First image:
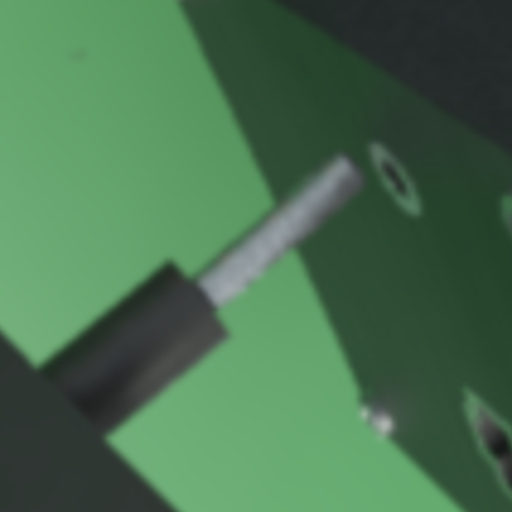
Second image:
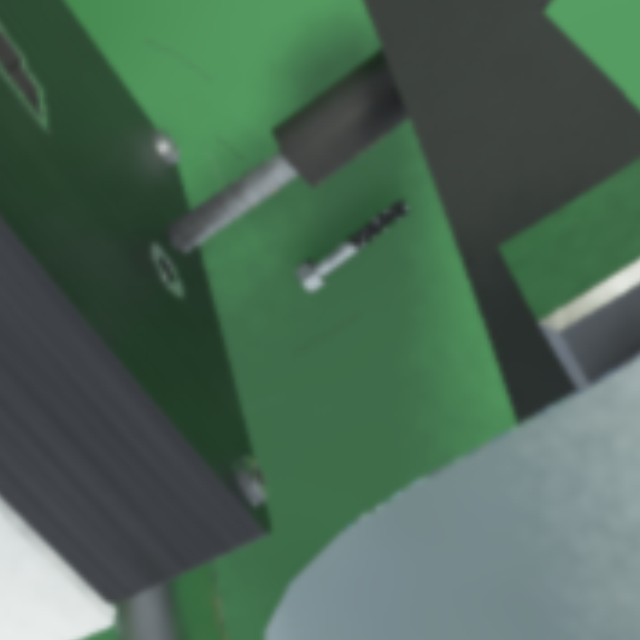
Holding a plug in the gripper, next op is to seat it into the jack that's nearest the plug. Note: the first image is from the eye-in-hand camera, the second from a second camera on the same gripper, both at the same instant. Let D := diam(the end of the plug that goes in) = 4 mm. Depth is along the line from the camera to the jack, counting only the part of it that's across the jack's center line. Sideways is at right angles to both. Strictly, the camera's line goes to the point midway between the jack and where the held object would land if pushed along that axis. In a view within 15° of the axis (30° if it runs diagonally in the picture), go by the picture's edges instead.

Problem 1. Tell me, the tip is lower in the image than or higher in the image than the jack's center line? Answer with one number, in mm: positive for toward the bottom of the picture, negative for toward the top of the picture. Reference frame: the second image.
-2.7
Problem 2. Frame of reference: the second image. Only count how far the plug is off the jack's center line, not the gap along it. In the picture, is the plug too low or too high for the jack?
It's too high in the picture.
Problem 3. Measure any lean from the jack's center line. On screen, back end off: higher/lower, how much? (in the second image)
Higher, 6°
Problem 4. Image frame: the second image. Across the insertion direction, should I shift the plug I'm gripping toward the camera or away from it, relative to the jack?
I should shift it toward the camera.
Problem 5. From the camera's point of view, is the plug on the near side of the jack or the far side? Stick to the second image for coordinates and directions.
The far side.
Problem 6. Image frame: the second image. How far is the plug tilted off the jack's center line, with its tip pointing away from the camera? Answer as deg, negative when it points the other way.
5
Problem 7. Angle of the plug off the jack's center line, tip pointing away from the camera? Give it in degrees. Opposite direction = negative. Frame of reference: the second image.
5
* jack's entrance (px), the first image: (395,179)
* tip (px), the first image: (354,165)
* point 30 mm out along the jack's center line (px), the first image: (109,373)
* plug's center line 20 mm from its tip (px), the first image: (182,312)
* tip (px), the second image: (173,242)
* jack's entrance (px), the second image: (167,270)
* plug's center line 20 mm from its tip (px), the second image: (307,147)
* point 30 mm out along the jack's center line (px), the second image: (390,145)
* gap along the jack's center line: 1.5 mm
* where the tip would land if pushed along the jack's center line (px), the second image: (162,247)
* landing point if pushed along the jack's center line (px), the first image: (367,155)
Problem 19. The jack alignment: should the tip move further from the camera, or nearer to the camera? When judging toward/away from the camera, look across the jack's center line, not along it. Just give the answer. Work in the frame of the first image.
nearer
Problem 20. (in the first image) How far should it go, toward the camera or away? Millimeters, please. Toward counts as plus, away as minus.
+3.9 mm
